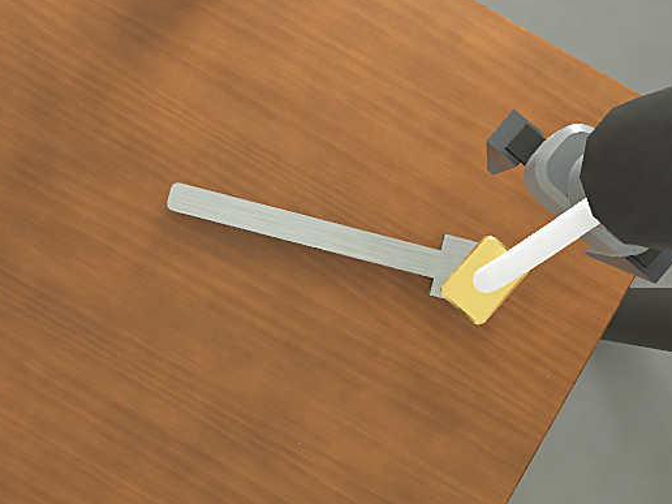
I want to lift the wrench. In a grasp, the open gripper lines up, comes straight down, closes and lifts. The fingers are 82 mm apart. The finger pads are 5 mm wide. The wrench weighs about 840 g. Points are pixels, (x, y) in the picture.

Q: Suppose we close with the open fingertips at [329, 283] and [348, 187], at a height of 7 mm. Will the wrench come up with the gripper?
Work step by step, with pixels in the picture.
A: Way in: clear.
The fingers overlap it by 7 mm from their tips.
Width at the pads: 23 mm
Once gripped, the pads press on it head-on.
Weight: about 840 g
Center of mass: [349, 242], 10 mm horizontally from the middle of where it's gripped
The pads can hold that.
Answer: Yes
